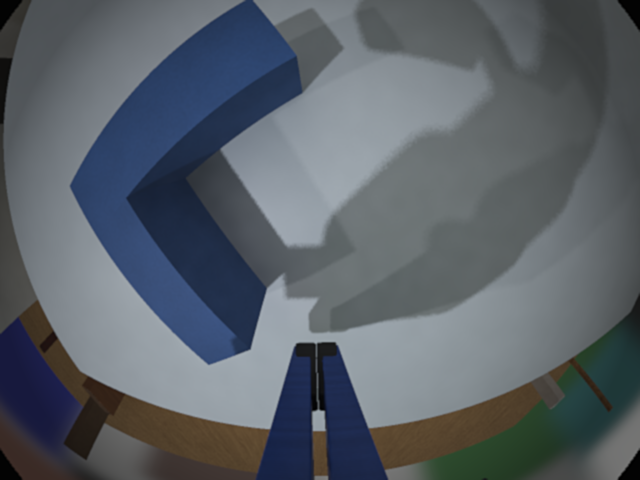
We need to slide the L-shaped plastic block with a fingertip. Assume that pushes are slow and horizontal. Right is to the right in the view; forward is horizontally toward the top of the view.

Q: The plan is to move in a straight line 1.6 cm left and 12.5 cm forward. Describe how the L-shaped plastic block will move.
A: It slides, and turns counterclockwise by about 30° (seen from above).
